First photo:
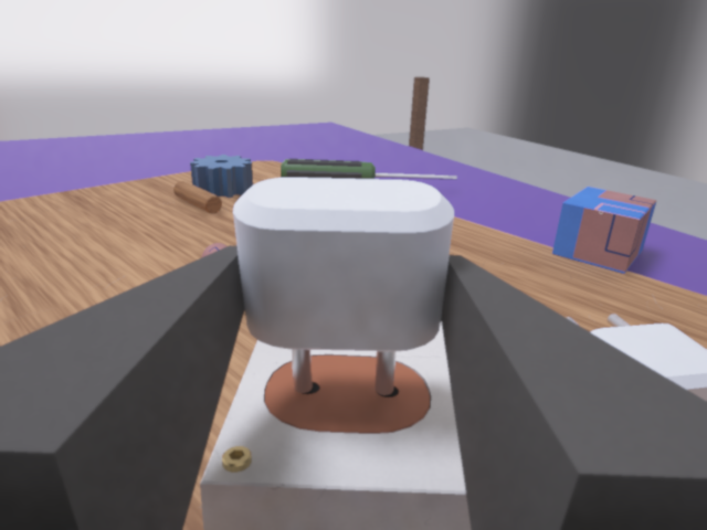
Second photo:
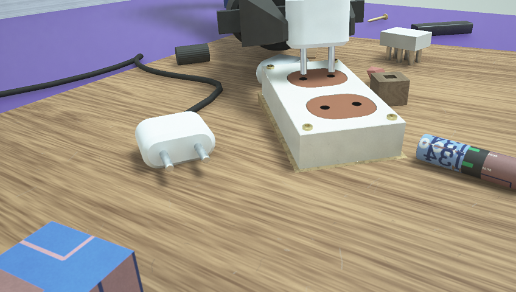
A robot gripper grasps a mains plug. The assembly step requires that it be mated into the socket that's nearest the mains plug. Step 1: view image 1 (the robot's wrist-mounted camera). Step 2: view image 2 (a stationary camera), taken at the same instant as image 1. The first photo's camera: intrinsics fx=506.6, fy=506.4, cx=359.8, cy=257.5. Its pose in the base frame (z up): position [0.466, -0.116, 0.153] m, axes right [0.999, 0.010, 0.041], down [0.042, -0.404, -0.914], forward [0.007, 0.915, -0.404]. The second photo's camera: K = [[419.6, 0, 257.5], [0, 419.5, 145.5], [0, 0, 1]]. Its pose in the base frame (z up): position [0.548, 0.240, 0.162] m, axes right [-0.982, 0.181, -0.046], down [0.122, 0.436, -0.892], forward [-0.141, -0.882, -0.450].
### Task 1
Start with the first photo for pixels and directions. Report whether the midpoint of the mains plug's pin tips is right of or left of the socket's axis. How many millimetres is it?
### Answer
1 mm left

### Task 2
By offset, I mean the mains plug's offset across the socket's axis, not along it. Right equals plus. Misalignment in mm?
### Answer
-1 mm

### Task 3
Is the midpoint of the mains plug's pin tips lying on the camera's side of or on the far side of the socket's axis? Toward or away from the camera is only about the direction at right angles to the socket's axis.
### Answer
camera's side

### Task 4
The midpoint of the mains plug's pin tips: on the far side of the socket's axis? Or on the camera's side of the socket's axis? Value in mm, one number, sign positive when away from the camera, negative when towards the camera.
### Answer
-2

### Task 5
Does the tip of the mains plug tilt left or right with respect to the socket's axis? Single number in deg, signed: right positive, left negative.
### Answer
+1.3

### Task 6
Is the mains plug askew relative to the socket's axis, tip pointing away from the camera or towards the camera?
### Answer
away

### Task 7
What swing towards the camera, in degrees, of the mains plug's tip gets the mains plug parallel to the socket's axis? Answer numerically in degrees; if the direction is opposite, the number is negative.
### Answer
+10.8
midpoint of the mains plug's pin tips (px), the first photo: (343, 388)
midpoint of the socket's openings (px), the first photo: (347, 389)
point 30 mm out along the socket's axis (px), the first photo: (352, 273)
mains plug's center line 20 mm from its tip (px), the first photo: (343, 320)
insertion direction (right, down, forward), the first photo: [-0.04, 0.94, 0.34]
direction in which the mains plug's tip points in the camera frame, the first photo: [-0.02, 0.86, 0.51]
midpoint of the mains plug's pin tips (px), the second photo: (317, 73)
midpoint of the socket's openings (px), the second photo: (317, 77)
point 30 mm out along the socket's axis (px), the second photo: (318, 32)
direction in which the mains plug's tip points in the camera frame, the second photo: [0.05, 0.94, 0.34]
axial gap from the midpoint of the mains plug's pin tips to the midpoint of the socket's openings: 2 mm
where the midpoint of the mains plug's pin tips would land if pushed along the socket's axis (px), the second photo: (317, 75)
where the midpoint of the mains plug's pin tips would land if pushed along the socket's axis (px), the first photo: (343, 395)

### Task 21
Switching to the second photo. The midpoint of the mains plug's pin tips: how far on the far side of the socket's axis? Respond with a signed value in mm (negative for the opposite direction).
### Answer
+3

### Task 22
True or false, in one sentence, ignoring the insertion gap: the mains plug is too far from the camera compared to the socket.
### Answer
True, it is too far from the camera.
